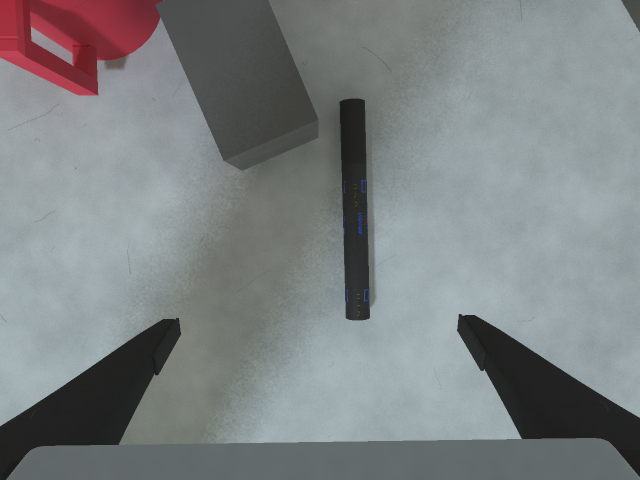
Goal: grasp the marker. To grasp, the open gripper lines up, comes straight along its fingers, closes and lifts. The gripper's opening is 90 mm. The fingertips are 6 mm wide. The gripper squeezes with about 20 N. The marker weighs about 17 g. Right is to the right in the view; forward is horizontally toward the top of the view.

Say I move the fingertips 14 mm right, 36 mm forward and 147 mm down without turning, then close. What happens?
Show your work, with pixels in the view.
Open fingertips: (271, 213) and (409, 211)
Their height above the table: 6 mm
Way in: clear.
The fingers overlap it by 11 mm from their tips.
Width at the pads: 15 mm
Once gripped, the pads press on it head-on.
Weight: about 17 g
Center of mass: (355, 210)
The pads can hold that.
Answer: It's held firmly, and lifts cleanly.

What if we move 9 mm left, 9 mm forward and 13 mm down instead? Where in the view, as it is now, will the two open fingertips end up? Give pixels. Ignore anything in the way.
(166, 291) and (421, 288)

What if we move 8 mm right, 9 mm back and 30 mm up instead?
(176, 391) and (526, 386)

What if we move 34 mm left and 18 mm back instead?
(75, 379) and (351, 375)
